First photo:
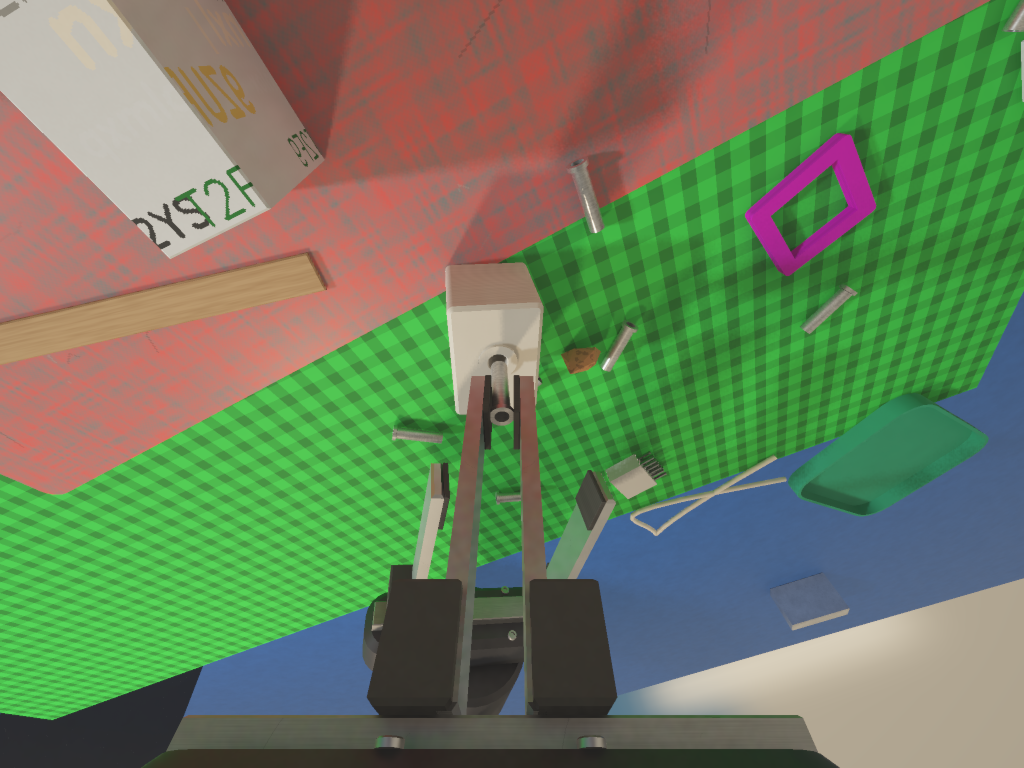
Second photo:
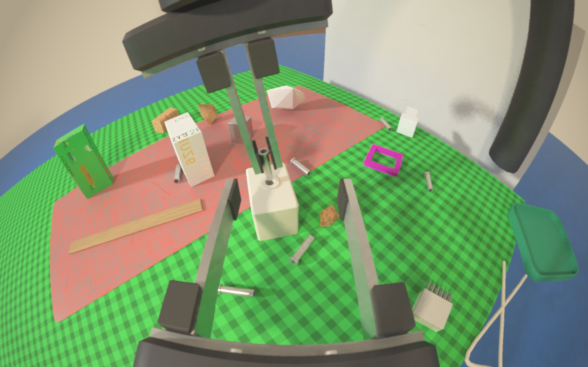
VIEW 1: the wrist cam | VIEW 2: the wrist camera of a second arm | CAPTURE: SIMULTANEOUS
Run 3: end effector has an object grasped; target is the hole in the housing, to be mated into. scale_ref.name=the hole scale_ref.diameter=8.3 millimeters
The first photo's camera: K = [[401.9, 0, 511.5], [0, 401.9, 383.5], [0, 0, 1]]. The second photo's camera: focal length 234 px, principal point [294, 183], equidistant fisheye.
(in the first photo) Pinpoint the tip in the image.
[499, 367]

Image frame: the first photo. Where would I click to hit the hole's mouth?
[498, 362]

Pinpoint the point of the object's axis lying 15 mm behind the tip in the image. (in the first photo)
[500, 390]

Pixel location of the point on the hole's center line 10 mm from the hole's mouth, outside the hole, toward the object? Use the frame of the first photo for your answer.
[500, 376]

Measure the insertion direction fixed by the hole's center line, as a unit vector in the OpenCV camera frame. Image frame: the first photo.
[-0.14, -0.62, 0.77]

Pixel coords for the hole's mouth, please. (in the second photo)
[269, 181]

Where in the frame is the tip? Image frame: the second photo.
[269, 177]

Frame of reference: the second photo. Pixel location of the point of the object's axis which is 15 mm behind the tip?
[266, 165]

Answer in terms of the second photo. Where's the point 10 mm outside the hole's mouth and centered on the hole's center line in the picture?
[269, 173]

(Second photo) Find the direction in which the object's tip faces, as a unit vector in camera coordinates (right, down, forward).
[0.08, 0.69, 0.72]

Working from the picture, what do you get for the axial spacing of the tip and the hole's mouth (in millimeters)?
4.4

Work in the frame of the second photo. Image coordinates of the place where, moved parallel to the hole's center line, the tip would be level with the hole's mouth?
[269, 181]

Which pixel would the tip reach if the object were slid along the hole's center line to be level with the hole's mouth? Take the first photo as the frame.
[497, 361]

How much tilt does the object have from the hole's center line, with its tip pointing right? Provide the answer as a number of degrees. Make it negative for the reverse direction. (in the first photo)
5

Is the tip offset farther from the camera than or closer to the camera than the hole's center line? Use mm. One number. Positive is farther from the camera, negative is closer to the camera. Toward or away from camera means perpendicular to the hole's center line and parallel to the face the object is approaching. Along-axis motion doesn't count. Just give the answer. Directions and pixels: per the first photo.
-0.8

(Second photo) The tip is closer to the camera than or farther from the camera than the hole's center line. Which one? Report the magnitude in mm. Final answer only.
0.7 mm farther

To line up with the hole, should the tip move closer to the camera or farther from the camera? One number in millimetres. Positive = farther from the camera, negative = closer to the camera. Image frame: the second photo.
-0.7
